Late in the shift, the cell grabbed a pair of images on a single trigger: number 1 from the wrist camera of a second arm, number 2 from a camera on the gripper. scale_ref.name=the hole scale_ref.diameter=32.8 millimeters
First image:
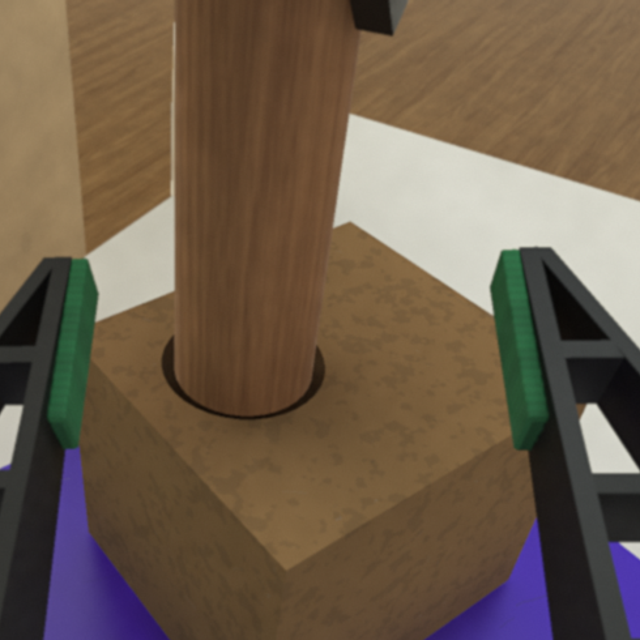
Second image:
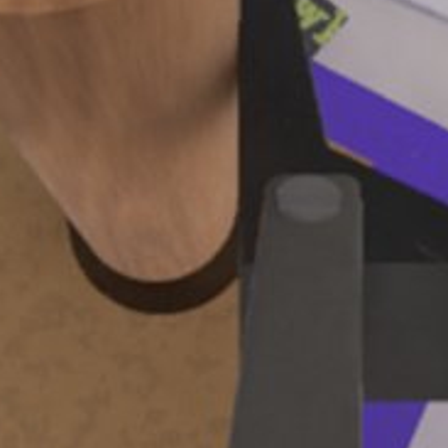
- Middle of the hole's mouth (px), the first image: [243, 362]
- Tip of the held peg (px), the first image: [243, 367]
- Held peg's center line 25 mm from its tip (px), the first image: [250, 261]
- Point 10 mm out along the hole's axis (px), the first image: [246, 322]
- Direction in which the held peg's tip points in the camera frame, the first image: [-0.02, 0.73, 0.68]
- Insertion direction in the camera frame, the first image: [-0.02, 0.73, 0.68]
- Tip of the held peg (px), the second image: [157, 197]
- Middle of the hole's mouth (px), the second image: [163, 213]
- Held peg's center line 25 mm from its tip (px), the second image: [146, 164]
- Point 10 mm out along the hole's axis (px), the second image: [160, 202]
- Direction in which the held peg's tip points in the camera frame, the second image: [0.00, 0.41, 0.91]
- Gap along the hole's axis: 0.9 mm
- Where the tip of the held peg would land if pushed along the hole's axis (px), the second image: [157, 199]
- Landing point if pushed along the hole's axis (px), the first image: [242, 371]
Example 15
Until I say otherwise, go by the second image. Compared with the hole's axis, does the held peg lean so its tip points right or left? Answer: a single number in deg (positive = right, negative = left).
0
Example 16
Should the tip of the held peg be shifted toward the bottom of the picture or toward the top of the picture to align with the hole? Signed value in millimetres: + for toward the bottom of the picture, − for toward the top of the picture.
2.5
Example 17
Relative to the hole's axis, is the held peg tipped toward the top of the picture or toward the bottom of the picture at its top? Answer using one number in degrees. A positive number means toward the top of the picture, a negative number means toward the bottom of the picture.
0
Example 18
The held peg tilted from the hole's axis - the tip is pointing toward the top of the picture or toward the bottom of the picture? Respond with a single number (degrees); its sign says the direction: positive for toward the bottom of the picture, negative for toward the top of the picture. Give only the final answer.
0
